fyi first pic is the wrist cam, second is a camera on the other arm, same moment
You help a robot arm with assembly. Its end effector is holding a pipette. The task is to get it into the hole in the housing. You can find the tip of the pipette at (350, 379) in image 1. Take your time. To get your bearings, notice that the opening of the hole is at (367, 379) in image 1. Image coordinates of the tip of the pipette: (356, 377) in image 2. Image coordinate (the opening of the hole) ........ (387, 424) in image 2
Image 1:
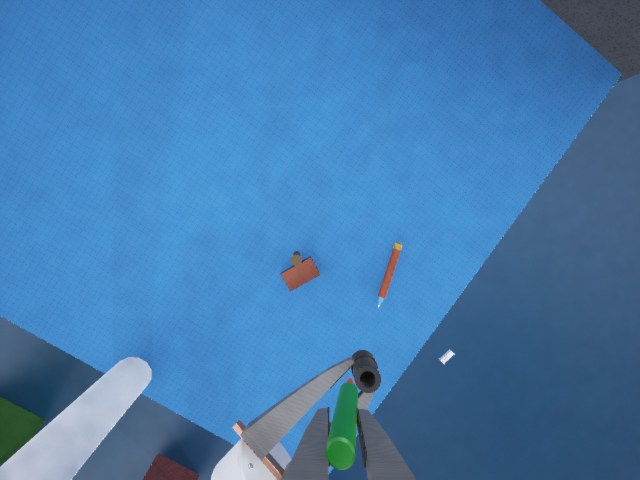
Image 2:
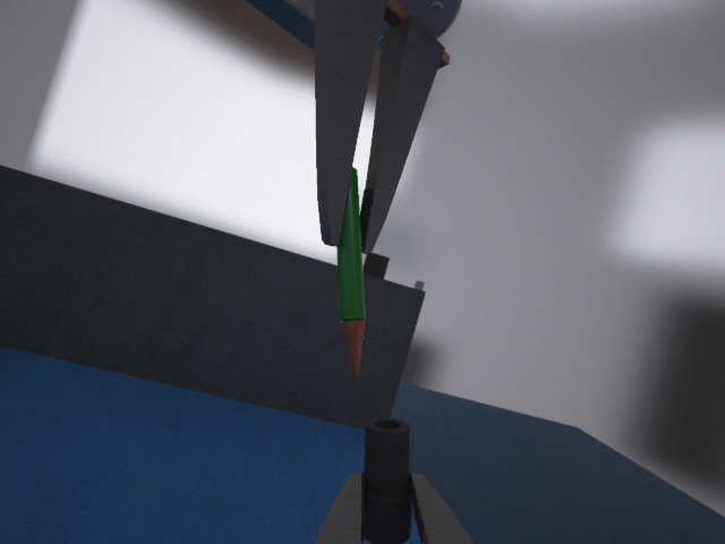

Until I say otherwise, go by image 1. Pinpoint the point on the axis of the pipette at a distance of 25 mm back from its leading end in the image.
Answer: (348, 390)

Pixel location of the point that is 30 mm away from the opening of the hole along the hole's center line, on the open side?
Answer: (372, 393)

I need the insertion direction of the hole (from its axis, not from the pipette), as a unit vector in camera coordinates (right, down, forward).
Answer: [0.06, 0.12, 0.99]

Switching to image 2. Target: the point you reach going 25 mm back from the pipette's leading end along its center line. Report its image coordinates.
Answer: (353, 325)

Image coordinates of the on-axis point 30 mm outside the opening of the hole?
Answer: (388, 362)

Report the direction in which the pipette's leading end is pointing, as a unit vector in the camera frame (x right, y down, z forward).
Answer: [0.06, 0.99, -0.09]

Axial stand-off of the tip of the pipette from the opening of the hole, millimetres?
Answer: 23 mm

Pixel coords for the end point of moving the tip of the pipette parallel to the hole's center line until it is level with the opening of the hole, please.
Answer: (354, 427)

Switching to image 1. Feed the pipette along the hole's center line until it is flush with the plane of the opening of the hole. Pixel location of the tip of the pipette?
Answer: (349, 369)

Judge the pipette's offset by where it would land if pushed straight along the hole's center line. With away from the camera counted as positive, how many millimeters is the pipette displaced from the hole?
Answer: -10 mm

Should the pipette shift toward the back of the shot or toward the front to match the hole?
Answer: Toward the back

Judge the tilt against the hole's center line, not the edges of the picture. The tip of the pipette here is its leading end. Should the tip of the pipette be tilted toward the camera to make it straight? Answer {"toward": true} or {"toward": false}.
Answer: {"toward": true}

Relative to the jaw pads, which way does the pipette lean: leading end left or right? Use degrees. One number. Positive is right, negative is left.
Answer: 7.3
